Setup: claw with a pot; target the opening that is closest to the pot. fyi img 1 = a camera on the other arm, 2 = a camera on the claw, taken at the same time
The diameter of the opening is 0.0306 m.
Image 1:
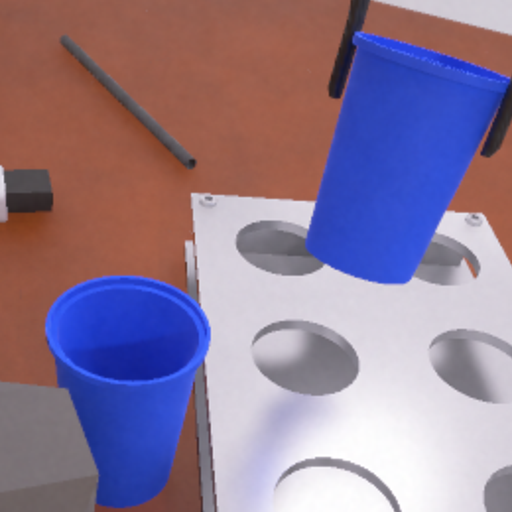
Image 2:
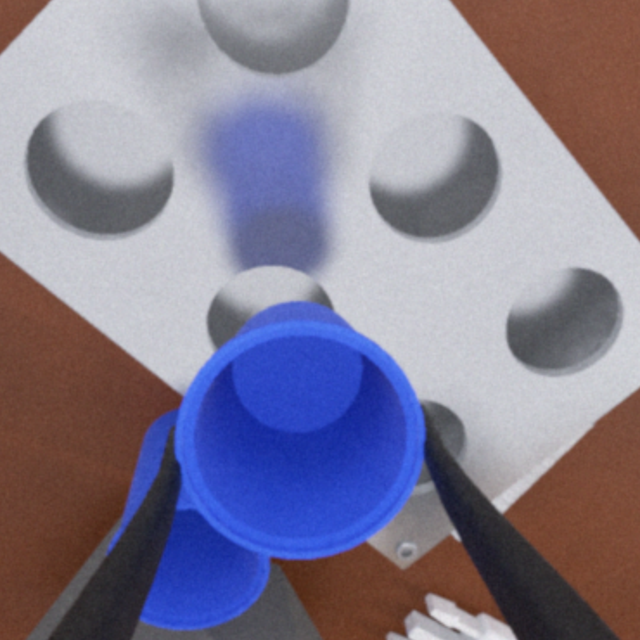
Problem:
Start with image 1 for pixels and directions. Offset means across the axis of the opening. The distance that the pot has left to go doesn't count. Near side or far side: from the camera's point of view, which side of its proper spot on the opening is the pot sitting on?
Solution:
Far side
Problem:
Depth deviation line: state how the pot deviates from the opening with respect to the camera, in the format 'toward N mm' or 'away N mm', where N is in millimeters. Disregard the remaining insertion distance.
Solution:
away 4 mm
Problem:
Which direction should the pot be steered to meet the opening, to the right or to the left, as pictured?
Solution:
It should be steered to the left.
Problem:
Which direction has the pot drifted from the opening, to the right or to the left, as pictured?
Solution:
It has drifted to the right.
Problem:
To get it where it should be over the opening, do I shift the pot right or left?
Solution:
left
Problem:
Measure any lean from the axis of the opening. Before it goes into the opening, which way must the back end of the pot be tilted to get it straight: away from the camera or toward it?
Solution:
The back end must be tilted 16.2° toward the camera.
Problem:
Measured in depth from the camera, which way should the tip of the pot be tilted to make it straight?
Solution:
Away from the camera
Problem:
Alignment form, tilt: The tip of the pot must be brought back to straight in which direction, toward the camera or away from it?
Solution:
The tip must be brought back 16.2° away from the camera.
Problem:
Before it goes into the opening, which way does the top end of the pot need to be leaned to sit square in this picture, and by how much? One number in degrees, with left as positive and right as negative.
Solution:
3.9°
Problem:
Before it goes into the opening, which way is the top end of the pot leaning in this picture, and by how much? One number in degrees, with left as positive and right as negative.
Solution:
-3.9°
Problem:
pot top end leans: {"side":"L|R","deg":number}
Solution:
{"side":"R","deg":3.9}
